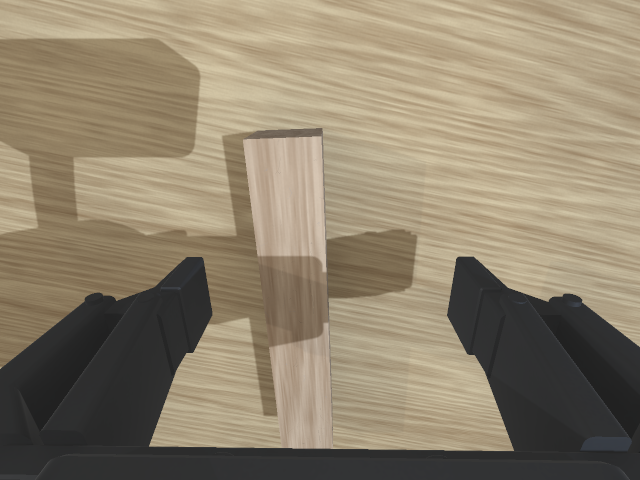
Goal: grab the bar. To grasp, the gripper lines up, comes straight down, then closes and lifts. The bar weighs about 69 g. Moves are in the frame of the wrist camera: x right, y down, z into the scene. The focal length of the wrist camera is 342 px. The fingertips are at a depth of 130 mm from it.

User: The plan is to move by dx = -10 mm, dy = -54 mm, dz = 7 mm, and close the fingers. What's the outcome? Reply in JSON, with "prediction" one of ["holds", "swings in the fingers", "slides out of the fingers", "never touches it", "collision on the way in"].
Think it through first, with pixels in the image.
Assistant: Open fingertips: (188, 151) and (418, 149)
Their height above the table: 7 mm
Way in: clear.
The fingers overlap it by 20 mm from their tips.
Width at the pads: 26 mm
Once gripped, the pads press on it head-on.
Weight: about 69 g
Center of mass: (300, 311), 74 mm horizontally from the middle of where it's gripped
The pads can hold that.
Answer: {"prediction": "holds"}

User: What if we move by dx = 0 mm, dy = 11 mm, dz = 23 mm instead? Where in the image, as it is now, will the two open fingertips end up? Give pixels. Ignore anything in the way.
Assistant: (225, 303) and (430, 304)

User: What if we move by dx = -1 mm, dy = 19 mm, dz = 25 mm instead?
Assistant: (224, 320) and (428, 321)

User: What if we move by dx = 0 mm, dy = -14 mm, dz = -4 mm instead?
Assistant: (205, 250) and (455, 249)

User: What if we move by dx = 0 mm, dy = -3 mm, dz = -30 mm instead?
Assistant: (176, 292) and (490, 292)
